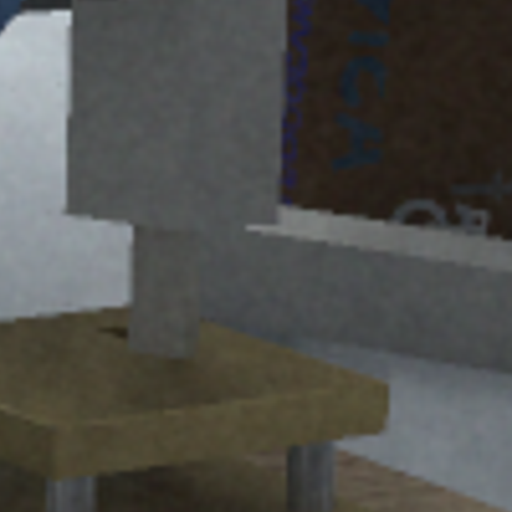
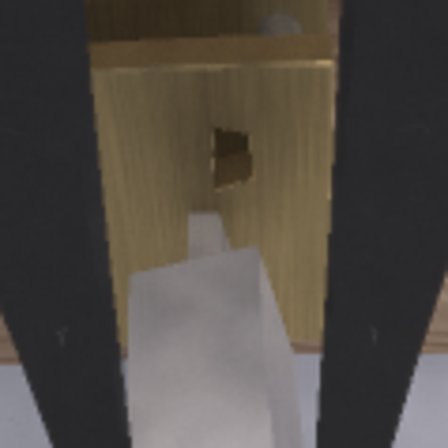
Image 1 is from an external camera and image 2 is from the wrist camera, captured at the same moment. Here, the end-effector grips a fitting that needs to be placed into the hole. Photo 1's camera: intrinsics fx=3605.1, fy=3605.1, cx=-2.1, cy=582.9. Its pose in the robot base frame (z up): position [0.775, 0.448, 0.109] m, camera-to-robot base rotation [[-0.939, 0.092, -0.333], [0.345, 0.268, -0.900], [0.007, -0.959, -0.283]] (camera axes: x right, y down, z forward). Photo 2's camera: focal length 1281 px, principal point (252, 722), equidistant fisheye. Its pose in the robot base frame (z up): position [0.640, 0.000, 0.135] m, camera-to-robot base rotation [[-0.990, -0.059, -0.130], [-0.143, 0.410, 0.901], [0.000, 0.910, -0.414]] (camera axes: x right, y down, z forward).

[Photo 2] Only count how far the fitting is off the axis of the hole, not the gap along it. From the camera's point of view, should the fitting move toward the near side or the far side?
Toward the near side.

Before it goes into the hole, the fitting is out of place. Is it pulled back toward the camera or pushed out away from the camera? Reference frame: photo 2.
Pushed out

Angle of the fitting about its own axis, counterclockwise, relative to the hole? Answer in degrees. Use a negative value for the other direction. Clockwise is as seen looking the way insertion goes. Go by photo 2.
12.0

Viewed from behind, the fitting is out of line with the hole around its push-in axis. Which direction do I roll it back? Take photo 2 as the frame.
Clockwise

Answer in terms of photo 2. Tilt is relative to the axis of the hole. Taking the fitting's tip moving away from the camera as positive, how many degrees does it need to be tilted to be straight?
-3.3°

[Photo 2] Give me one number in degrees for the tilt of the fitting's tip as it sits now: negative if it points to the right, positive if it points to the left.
+2.8°

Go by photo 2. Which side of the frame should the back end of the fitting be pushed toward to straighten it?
Left
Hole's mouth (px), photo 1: (132, 333)
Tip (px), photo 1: (166, 353)
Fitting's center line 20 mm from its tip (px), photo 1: (173, 164)
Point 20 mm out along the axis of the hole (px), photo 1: (135, 150)
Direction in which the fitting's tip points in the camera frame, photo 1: [-0.02, 0.98, 0.21]
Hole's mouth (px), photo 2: (232, 158)
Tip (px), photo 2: (211, 234)
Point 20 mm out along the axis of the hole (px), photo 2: (230, 285)
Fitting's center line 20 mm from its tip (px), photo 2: (216, 354)
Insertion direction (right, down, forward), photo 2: [0.00, -0.91, 0.41]
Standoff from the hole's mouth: 0.4 mm
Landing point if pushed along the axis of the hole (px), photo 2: (211, 231)
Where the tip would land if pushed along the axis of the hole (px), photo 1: (166, 356)
